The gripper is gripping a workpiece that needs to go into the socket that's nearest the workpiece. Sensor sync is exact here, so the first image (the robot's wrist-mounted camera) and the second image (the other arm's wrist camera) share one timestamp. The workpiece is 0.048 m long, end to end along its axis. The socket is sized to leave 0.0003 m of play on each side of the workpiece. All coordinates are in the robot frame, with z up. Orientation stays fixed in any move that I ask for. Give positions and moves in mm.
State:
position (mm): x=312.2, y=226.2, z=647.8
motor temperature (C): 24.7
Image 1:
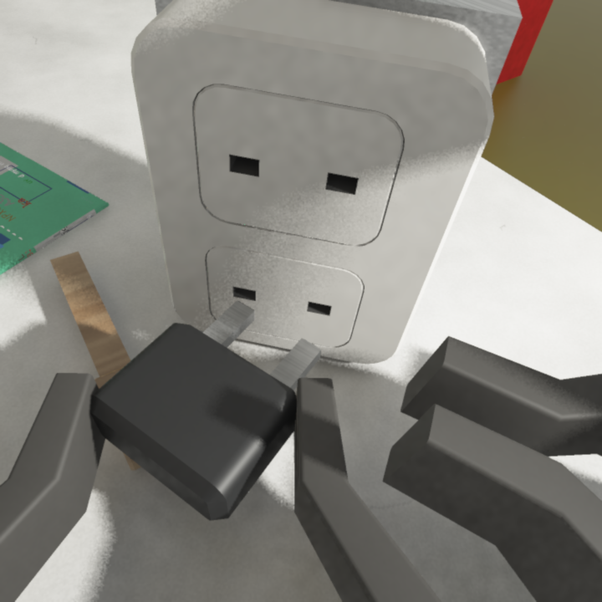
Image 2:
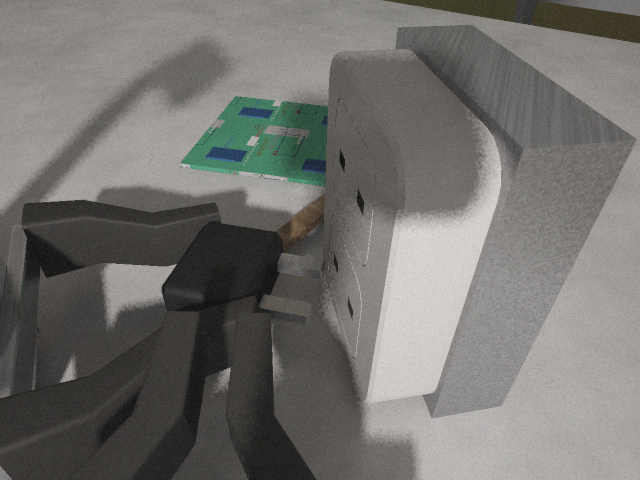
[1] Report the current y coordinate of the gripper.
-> 226.2
